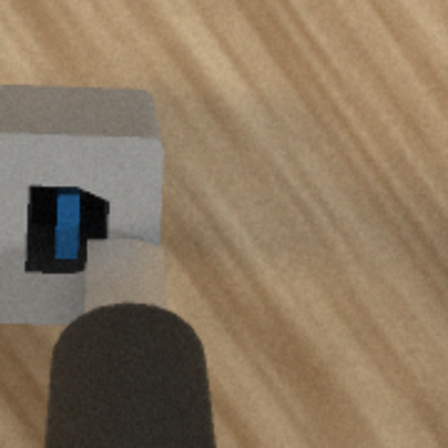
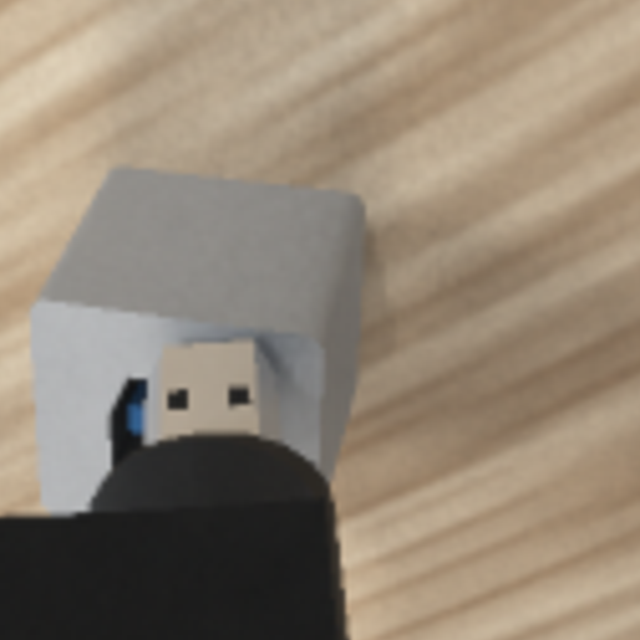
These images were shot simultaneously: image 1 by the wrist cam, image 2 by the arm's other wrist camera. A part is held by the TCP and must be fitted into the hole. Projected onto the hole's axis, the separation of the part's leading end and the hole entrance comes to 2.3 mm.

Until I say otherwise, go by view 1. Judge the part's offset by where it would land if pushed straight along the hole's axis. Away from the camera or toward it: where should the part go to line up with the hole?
Toward it
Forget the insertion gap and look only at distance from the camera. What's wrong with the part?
Too far from the camera.
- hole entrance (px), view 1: (67, 230)
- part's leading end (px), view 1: (126, 273)
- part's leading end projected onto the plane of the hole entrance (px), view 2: (220, 366)
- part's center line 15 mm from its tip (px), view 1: (129, 391)
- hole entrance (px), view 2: (174, 432)
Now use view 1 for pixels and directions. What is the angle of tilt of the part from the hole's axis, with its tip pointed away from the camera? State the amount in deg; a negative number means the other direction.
-13.3
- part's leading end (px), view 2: (212, 387)
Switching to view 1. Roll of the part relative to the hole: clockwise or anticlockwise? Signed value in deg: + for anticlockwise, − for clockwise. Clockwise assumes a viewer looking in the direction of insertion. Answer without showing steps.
4.6
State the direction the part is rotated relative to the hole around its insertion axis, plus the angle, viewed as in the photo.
counterclockwise, 4.6°
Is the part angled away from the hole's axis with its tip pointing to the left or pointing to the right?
right
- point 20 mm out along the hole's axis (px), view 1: (62, 330)
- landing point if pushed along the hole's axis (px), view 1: (125, 262)
